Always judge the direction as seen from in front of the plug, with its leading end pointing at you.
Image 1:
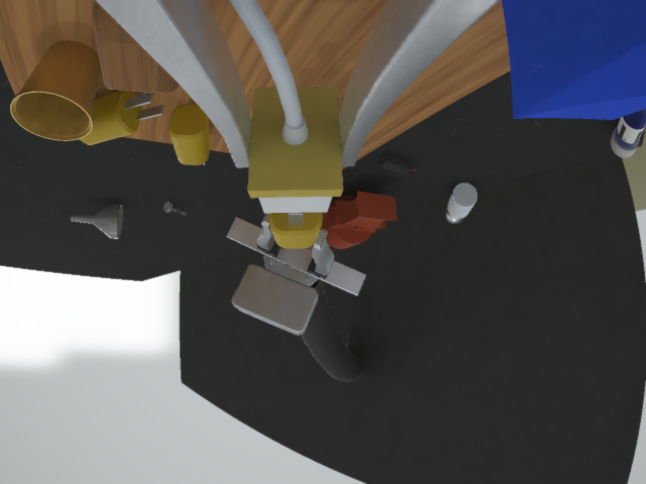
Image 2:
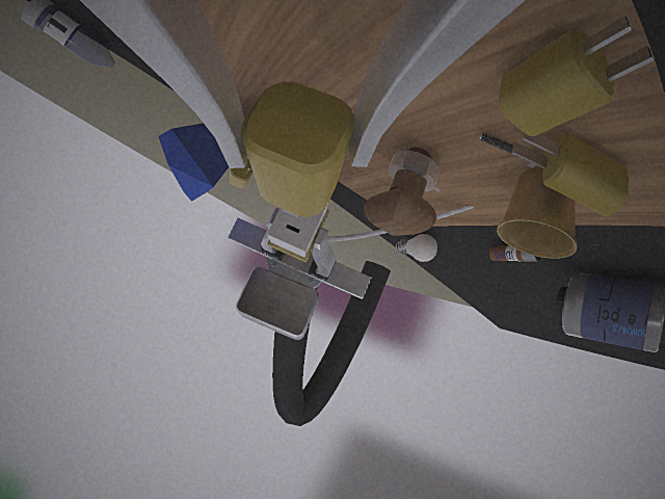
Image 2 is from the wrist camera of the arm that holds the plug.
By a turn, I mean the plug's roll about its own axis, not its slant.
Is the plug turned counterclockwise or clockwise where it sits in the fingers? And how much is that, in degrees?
counterclockwise, 26 deg

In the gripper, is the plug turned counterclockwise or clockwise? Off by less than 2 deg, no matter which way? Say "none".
counterclockwise
